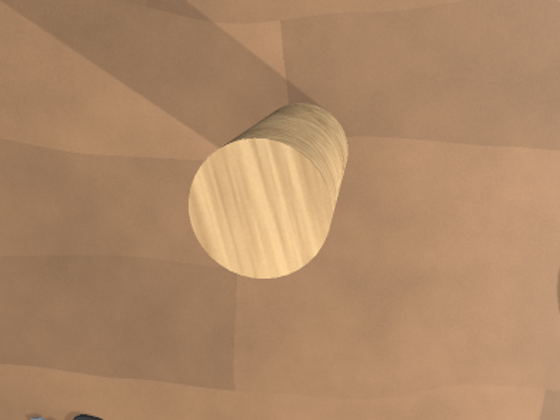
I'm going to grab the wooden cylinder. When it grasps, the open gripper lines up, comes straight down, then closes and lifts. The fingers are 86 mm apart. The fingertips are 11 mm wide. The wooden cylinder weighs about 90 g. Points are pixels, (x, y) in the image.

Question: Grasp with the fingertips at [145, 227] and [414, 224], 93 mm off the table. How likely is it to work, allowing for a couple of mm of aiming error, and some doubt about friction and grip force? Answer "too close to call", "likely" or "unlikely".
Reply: too close to call
